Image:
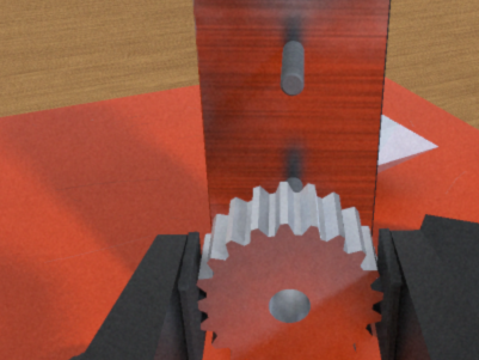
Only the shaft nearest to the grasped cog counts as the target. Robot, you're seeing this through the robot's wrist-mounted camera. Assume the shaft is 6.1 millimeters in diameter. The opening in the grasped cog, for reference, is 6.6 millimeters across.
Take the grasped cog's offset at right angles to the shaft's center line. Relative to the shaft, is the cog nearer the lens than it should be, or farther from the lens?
Farther
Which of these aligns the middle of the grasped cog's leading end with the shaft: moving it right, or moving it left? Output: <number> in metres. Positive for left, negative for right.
0.0006
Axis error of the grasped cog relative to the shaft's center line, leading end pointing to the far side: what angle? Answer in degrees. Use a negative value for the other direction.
1
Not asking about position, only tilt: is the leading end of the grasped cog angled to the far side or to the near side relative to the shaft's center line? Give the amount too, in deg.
1 deg to the far side
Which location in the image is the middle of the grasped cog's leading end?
[288, 259]
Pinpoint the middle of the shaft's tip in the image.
[292, 85]
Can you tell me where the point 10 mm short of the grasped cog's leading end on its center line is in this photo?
[289, 293]
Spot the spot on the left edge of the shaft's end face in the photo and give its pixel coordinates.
[282, 84]
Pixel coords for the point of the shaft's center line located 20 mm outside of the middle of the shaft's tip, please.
[290, 115]
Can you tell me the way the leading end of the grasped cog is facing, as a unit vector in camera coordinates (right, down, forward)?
[-0.02, -0.58, 0.81]
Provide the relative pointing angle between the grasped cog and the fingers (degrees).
0
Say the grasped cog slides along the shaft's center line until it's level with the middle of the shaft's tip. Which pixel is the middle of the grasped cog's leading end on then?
[293, 99]
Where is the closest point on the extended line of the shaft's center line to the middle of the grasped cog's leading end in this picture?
[286, 241]
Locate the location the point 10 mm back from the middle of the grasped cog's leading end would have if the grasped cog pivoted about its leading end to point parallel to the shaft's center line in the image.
[287, 294]
